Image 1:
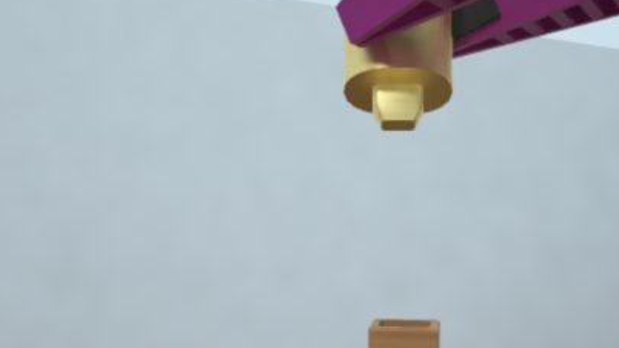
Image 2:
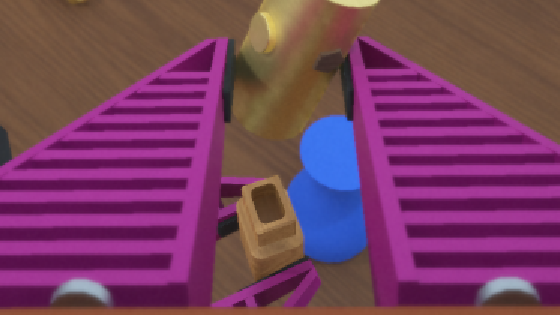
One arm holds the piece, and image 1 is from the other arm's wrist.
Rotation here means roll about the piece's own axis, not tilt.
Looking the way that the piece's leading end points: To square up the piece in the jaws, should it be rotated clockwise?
yes
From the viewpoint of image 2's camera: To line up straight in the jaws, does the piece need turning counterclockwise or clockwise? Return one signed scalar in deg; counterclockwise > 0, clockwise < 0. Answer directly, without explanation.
-24
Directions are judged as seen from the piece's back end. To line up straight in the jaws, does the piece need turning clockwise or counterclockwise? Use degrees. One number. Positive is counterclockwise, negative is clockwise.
-24
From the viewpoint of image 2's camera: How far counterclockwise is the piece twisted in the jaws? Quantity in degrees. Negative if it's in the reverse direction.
24
